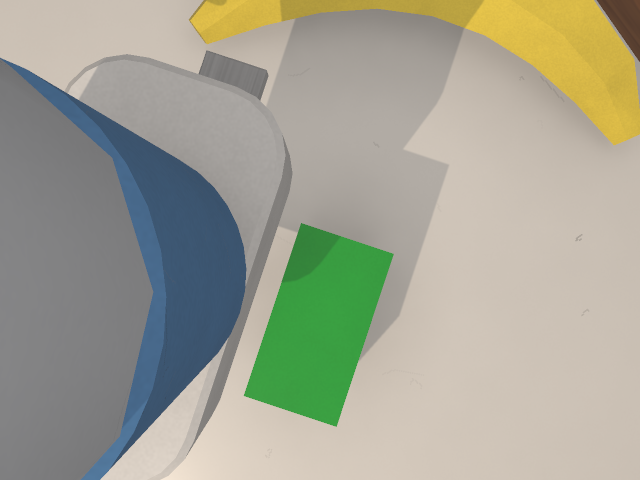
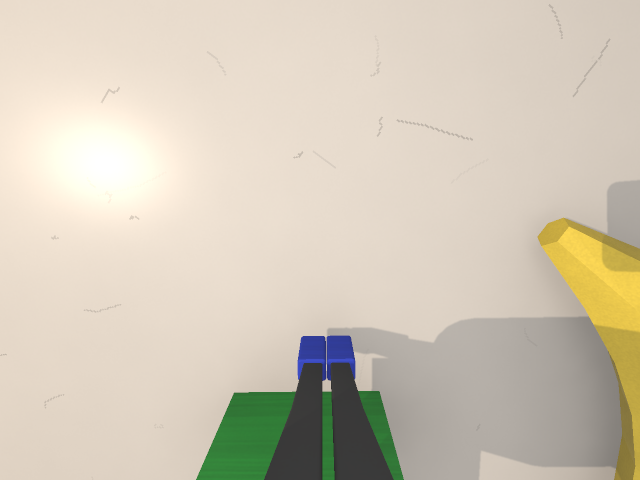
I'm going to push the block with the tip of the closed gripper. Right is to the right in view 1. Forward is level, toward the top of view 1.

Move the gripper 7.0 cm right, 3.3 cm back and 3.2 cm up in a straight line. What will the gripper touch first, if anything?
The block
